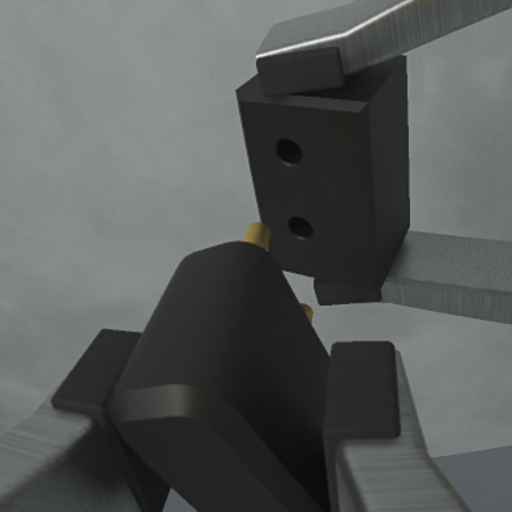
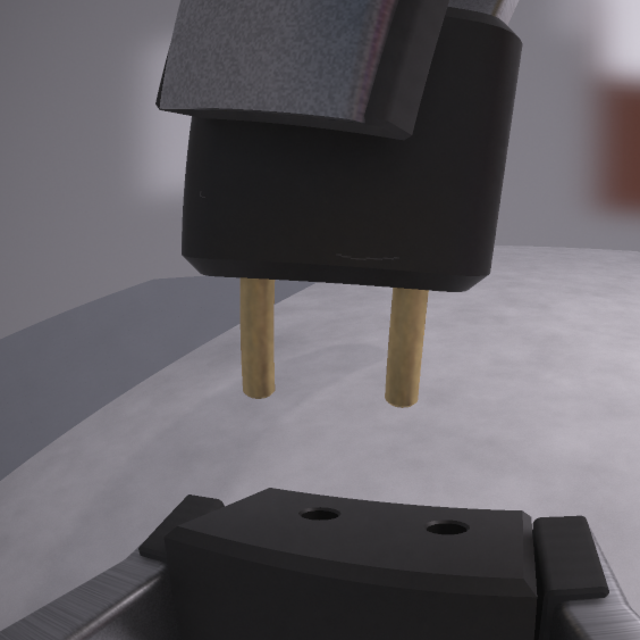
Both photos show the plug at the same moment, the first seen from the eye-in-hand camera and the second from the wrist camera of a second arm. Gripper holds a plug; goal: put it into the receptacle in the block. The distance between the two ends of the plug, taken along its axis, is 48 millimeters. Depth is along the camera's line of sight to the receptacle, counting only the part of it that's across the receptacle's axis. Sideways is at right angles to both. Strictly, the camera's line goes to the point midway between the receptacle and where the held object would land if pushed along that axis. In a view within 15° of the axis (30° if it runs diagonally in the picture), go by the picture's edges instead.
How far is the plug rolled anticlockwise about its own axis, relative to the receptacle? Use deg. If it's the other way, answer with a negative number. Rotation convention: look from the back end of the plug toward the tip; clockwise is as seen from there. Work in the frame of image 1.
18
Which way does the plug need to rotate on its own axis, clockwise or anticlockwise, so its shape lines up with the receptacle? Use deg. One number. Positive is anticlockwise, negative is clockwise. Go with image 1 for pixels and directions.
-18
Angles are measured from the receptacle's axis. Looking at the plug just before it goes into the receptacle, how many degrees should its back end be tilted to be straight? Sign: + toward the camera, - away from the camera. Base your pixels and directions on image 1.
-18°
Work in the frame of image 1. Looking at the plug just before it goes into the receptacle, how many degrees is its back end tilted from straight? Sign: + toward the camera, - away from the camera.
+18°
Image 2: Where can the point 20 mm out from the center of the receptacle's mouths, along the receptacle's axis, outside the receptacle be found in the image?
(381, 380)
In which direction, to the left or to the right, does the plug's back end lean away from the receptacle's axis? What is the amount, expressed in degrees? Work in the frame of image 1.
right, 11°
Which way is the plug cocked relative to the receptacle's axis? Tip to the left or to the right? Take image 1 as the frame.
left
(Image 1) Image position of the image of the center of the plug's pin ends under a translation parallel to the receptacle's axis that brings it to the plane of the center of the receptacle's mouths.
(319, 218)
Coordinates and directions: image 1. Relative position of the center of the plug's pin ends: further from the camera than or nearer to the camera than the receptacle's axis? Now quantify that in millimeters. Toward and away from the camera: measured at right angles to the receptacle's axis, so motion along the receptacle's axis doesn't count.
further, 2 mm
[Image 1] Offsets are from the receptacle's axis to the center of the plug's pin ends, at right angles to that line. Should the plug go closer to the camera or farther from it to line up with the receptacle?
Closer
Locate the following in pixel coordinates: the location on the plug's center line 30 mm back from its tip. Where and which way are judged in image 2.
(344, 157)
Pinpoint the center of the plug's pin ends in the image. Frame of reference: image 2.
(329, 398)
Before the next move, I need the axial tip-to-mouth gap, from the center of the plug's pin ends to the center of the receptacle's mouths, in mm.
18 mm
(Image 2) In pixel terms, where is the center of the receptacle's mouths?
(380, 521)
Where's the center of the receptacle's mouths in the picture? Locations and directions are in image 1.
(294, 192)
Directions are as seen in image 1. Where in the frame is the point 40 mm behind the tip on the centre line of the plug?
(240, 449)
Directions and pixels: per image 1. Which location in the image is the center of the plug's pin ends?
(281, 272)
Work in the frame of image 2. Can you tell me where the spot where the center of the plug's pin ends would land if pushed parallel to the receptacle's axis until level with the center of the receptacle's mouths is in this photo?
(330, 527)
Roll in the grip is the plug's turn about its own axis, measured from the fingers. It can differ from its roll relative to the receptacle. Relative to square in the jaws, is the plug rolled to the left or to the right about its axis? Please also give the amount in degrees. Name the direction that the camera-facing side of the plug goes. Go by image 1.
left, 19°
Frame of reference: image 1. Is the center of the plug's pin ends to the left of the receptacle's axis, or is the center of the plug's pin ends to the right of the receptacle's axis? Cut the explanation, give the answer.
right
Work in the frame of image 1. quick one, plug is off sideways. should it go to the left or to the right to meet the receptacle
to the left
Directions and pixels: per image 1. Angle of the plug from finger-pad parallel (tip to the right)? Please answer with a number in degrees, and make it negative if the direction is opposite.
0
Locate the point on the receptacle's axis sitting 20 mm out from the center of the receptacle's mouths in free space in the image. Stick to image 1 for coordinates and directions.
(245, 252)
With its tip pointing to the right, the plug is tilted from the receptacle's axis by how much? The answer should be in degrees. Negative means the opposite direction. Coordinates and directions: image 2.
-1
